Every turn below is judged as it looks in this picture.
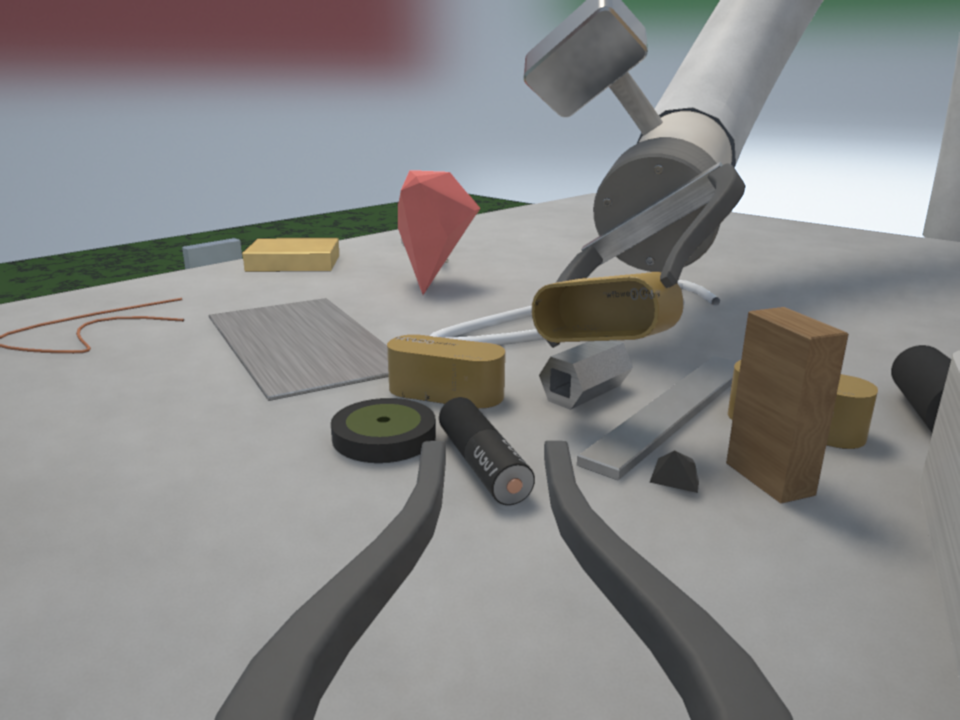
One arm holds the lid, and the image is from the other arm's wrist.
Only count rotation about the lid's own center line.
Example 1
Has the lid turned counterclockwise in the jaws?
No
